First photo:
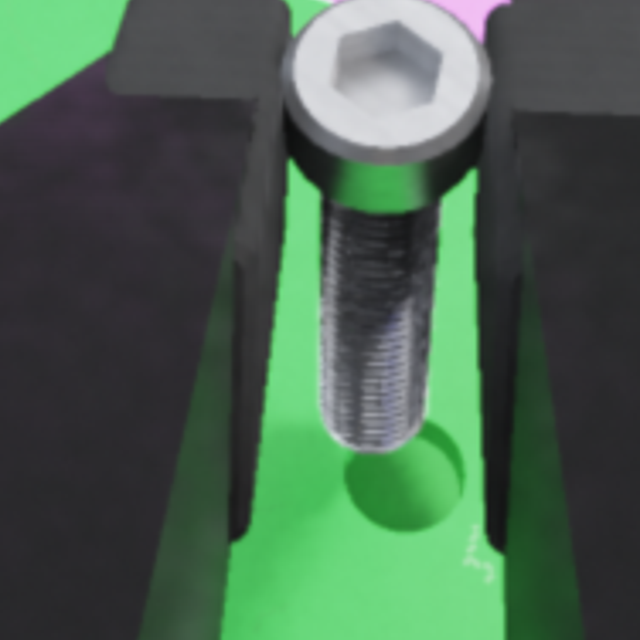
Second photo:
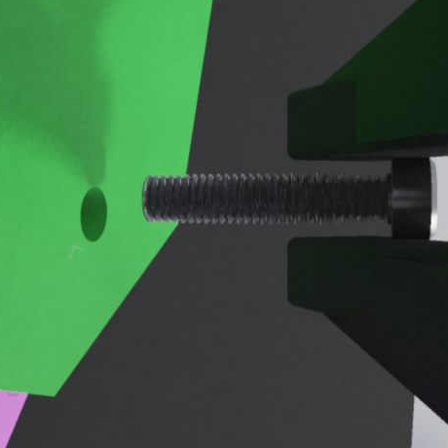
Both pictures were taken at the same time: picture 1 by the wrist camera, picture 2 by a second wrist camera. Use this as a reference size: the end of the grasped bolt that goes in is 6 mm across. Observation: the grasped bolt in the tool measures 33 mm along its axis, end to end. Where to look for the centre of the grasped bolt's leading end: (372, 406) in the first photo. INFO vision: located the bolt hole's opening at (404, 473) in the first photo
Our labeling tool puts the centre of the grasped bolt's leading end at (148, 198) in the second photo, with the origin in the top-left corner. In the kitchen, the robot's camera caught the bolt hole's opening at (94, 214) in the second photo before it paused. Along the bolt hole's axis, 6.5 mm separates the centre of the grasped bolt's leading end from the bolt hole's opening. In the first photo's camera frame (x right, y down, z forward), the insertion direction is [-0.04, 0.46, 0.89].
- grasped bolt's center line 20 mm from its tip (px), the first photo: (380, 218)
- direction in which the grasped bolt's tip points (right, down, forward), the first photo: [-0.01, 0.59, 0.81]
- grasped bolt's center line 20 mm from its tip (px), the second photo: (314, 198)
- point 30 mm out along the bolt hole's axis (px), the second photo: (338, 228)
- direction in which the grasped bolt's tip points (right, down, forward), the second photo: [-0.96, 0.00, 0.27]
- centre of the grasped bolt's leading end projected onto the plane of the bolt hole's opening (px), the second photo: (101, 196)
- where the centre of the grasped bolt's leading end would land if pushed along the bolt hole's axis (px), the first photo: (366, 442)
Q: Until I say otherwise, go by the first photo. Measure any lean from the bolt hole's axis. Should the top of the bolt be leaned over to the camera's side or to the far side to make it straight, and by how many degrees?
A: To the camera's side, 8 degrees.
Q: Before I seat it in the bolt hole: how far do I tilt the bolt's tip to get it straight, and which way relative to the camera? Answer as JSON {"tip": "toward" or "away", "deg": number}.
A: {"tip": "away", "deg": 8}
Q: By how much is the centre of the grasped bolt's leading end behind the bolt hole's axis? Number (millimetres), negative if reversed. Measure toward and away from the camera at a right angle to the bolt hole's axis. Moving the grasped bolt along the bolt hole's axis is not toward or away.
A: +1
